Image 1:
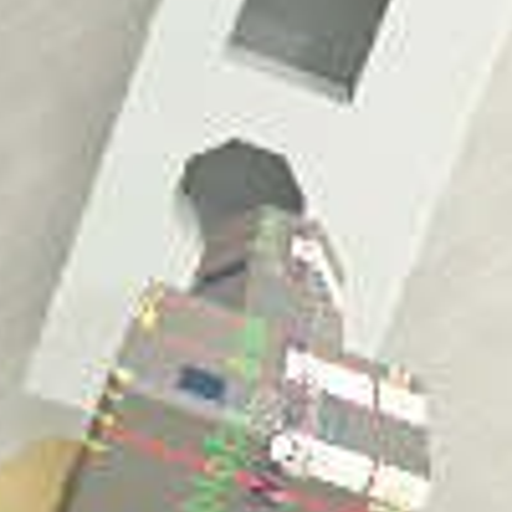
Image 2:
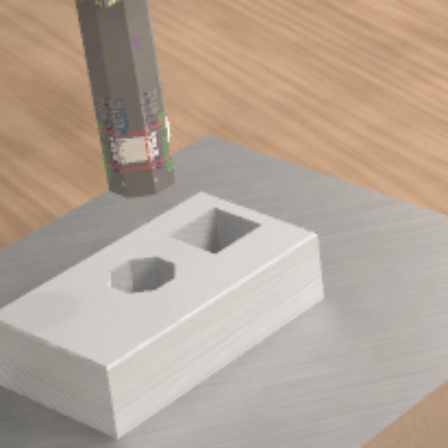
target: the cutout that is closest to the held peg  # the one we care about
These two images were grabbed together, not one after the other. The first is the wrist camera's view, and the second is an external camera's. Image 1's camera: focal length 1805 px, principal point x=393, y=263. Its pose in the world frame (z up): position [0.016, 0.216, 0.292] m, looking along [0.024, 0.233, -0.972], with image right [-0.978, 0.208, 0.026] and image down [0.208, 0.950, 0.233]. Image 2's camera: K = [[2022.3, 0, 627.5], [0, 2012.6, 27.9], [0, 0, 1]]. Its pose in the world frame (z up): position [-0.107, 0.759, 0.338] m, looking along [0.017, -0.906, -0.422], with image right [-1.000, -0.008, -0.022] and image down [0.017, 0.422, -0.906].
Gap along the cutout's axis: 33.1 mm
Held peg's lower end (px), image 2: x=142, y=180
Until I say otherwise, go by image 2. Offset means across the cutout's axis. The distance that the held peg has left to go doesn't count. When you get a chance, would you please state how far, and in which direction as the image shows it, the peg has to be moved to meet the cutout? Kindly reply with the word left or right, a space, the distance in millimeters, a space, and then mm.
left 3.9 mm
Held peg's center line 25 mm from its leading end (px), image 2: x=129, y=101
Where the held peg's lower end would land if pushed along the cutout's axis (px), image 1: x=278, y=222
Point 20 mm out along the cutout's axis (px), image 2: x=133, y=214
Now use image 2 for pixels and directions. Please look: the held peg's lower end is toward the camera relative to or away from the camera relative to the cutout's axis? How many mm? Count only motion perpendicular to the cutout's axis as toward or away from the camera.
Toward, 5.0 mm
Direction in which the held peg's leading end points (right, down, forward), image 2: [0.04, 0.89, 0.45]
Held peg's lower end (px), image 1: x=269, y=276
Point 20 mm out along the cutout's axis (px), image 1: x=229, y=235
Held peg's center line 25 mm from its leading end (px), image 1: x=258, y=335
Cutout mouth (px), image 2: x=141, y=274
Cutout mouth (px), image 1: x=238, y=205
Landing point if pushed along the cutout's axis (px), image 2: x=157, y=281
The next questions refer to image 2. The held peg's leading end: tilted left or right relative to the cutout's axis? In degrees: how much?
Right, 1°
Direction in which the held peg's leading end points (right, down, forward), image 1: [-0.02, -0.26, 0.96]
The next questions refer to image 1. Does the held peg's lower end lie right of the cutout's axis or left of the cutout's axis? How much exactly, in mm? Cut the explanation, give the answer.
Right, 5.8 mm
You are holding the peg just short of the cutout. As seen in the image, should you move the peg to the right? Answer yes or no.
No
